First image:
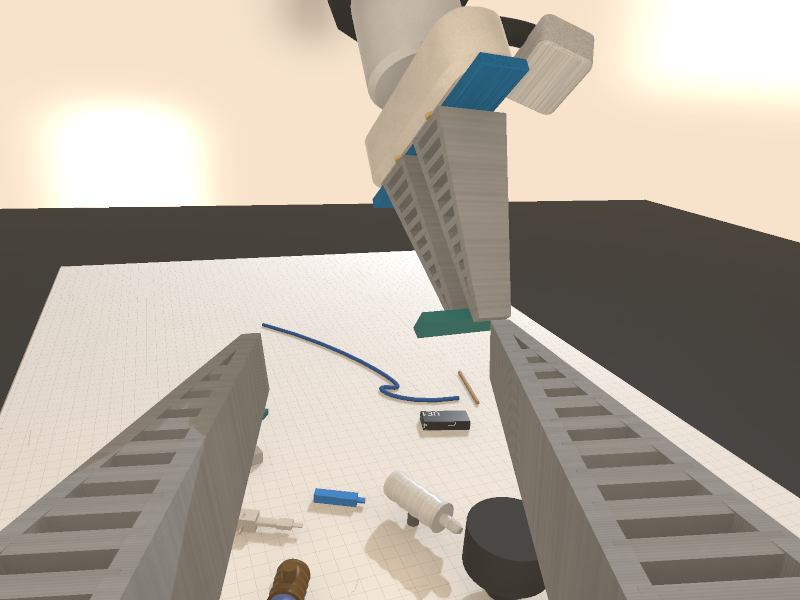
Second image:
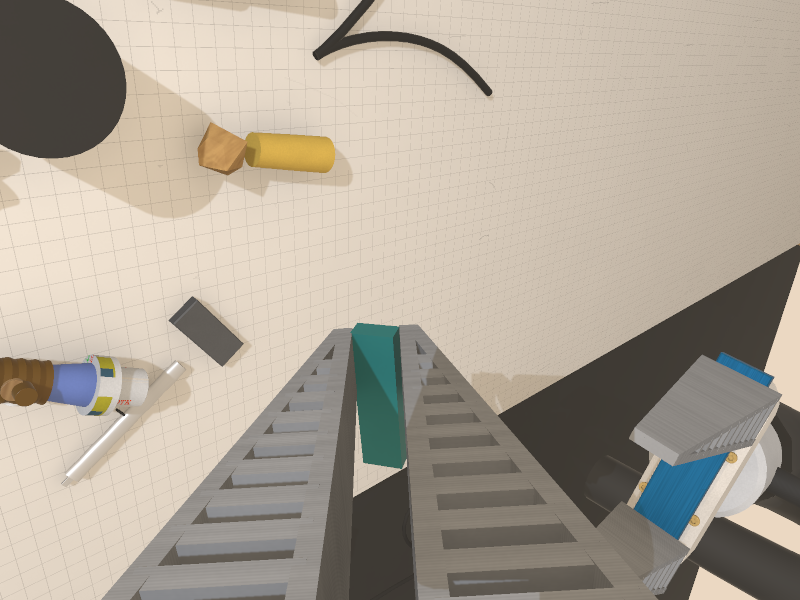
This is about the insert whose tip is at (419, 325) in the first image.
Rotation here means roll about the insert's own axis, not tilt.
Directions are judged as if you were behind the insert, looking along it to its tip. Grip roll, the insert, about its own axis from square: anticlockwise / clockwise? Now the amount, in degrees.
Clockwise, 18 degrees

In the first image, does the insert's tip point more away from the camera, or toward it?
Toward
